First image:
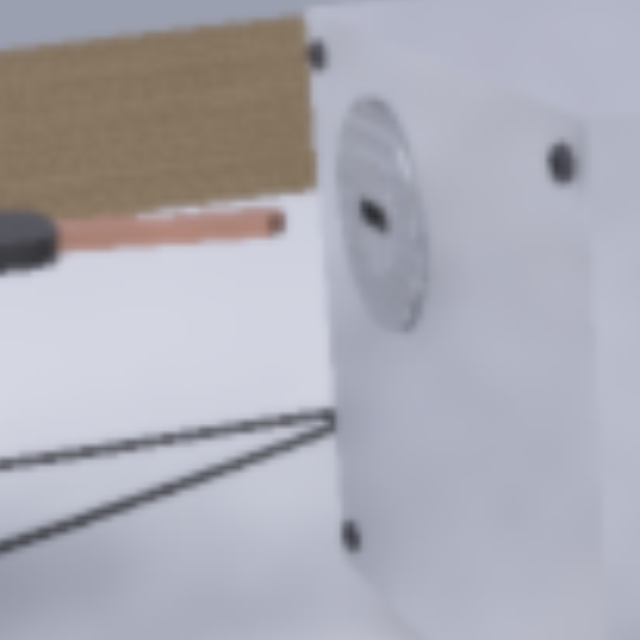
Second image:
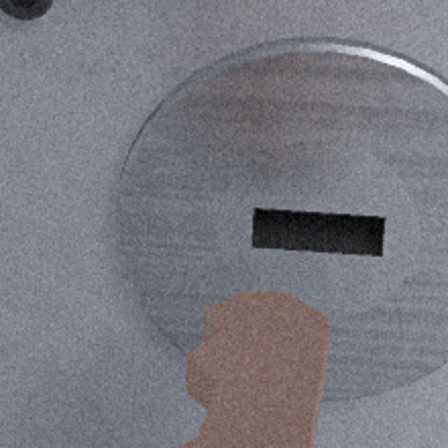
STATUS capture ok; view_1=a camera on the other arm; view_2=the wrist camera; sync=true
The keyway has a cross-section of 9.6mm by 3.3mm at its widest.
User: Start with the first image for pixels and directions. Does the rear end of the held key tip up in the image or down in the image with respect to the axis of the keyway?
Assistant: Up
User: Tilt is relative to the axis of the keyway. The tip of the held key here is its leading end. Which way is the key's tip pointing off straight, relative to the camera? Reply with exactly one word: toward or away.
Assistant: toward
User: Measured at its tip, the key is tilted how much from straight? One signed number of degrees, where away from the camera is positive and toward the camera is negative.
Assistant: -2°
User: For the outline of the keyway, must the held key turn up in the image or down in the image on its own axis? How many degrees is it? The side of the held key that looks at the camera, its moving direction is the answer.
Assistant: Down, 2°
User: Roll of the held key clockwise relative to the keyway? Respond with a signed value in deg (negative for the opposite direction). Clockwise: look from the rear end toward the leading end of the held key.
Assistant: -2
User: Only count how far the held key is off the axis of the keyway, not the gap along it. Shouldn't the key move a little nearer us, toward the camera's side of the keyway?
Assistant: Yes
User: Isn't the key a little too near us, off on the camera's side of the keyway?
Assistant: No
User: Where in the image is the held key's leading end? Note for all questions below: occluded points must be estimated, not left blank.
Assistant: (283, 220)
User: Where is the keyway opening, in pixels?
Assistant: (374, 216)
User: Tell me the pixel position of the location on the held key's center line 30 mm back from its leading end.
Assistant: (47, 236)
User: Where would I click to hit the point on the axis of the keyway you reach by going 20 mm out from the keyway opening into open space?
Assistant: (222, 238)
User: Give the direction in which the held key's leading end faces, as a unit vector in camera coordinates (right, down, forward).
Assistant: [0.97, -0.07, 0.21]
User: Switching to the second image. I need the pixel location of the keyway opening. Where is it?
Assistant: (318, 231)
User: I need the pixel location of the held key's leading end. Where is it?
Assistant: (266, 308)
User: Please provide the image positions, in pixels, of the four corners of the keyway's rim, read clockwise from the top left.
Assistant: (253, 207), (385, 216), (382, 256), (251, 247)
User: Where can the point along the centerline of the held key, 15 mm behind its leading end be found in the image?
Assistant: (238, 433)
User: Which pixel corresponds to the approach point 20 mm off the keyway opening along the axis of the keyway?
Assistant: (307, 396)
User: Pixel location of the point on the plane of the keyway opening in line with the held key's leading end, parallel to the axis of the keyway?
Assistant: (275, 224)
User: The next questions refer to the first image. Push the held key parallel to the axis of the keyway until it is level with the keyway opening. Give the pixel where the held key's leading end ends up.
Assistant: (365, 208)
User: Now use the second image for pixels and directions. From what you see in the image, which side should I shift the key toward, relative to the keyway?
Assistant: The right
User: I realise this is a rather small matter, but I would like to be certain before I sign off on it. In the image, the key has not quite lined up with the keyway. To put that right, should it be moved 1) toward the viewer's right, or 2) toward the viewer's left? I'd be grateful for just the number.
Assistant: 1
